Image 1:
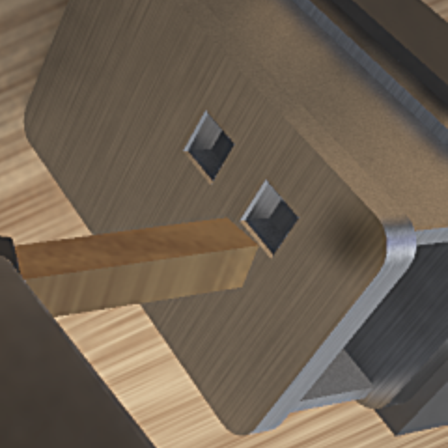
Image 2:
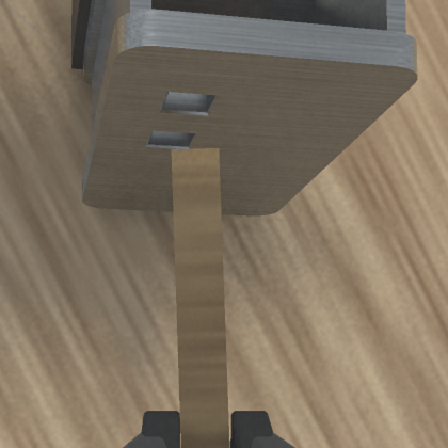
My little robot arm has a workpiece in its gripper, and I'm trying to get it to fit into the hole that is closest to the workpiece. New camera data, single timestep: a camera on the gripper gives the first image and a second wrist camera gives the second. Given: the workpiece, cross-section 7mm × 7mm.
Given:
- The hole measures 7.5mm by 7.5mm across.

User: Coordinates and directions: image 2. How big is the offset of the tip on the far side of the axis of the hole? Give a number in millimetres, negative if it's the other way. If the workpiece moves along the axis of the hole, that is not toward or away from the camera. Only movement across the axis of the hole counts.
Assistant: -5.6
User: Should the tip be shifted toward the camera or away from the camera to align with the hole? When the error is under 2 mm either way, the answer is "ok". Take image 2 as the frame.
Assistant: away
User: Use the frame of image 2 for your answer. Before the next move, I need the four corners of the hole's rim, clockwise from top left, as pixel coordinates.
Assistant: x=169, y=92, x=216, y=96, x=206, y=114, x=162, y=111
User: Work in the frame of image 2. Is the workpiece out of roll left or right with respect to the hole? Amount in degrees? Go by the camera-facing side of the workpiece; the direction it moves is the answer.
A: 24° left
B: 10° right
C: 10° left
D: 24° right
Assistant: C
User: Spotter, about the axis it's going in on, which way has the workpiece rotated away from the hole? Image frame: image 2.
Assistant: Counterclockwise
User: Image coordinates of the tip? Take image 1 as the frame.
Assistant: x=234, y=252
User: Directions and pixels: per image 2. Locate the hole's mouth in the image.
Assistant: x=188, y=104
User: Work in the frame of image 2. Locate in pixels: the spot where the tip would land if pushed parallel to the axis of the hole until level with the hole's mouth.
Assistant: x=194, y=89
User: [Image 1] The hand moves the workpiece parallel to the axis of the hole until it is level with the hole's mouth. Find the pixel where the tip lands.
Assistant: x=291, y=245
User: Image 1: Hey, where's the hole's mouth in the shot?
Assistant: x=268, y=219
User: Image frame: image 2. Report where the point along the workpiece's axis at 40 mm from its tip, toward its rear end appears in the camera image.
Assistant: x=203, y=420
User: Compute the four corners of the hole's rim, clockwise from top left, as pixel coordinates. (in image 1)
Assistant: x=266, y=183, x=296, y=218, x=270, y=255, x=242, y=220
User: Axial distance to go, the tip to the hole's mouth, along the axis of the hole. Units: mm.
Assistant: 10.5 mm
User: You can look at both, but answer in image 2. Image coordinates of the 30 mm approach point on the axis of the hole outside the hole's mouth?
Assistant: x=189, y=290
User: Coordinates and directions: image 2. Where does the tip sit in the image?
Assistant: x=194, y=156
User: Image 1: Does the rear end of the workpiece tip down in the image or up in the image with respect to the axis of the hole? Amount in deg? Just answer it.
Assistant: down, 1°
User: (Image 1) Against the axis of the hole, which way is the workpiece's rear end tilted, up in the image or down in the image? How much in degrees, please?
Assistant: down, 1°
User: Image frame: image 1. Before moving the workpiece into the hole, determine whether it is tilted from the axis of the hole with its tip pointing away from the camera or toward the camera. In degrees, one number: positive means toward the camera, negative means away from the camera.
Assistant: +1
